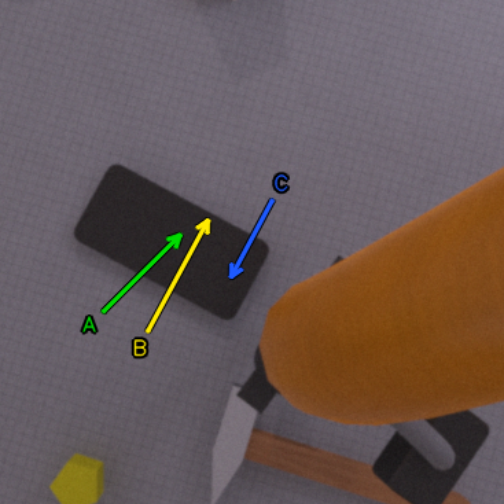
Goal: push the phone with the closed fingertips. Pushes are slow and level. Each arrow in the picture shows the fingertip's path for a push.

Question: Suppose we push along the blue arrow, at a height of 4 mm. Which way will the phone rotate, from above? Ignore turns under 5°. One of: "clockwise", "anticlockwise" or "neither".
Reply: clockwise
